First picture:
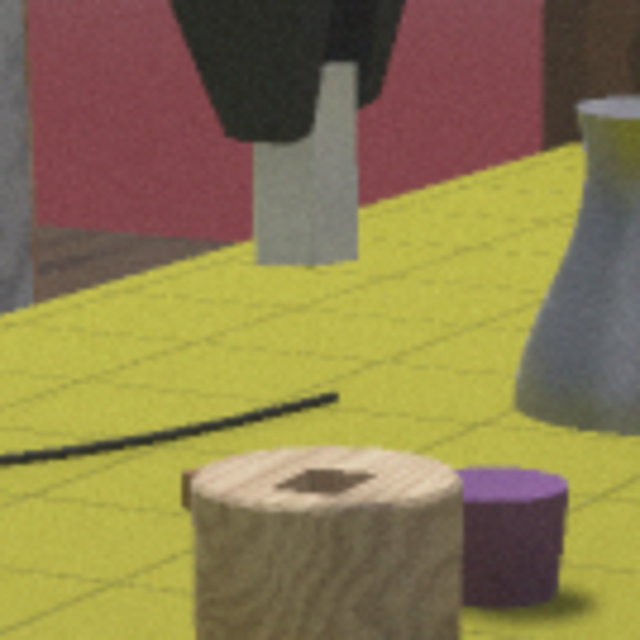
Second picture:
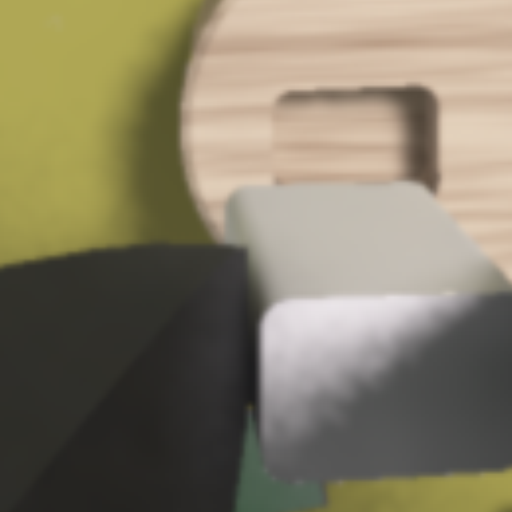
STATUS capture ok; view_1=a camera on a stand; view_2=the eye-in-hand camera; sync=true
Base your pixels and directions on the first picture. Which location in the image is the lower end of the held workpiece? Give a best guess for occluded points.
[306, 261]
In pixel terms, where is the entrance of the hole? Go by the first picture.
[324, 481]
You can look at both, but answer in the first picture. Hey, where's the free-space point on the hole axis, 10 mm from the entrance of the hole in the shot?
[324, 427]
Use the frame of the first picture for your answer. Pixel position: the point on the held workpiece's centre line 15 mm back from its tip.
[305, 174]
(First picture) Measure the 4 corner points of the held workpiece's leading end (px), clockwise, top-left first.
[250, 264], [298, 256], [361, 258], [315, 267]
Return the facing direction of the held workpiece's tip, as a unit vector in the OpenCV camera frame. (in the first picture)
[0.00, 0.95, 0.30]
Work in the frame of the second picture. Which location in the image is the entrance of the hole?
[356, 147]
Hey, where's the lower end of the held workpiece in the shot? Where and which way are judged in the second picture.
[328, 254]
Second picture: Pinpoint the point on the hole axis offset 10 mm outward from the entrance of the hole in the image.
[364, 169]
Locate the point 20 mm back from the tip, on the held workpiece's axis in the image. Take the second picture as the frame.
[365, 325]
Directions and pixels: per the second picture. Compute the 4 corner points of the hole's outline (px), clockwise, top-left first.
[270, 91], [438, 84], [440, 202], [275, 210]
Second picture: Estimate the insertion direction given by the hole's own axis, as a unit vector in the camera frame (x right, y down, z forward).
[-0.08, -0.24, 0.97]
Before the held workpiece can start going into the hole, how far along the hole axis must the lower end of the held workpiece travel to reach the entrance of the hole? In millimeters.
40.7 mm
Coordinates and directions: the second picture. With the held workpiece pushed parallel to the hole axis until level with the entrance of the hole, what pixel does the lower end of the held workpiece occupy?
[305, 146]
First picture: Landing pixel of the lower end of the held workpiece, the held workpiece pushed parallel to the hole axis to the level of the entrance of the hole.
[309, 488]
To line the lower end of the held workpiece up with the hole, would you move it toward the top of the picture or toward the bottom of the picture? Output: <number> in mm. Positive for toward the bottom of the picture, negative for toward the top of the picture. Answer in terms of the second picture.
0.3
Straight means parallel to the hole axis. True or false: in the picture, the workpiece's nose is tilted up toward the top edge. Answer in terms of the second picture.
False
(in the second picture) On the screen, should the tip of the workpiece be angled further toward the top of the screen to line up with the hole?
Yes
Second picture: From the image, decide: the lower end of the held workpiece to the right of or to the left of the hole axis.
left
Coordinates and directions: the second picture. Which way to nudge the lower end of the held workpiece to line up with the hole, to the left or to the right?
right
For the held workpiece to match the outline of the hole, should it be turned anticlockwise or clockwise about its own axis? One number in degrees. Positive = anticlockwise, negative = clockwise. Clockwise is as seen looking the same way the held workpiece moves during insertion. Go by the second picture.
3
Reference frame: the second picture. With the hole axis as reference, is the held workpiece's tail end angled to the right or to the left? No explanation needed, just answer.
right
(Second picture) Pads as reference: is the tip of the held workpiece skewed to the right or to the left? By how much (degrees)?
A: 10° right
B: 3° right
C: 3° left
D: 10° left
D
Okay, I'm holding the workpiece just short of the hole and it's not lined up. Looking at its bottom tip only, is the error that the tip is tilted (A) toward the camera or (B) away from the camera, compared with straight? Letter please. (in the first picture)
A
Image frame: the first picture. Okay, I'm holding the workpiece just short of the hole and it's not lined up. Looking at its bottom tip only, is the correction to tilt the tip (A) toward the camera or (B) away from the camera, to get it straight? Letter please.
B
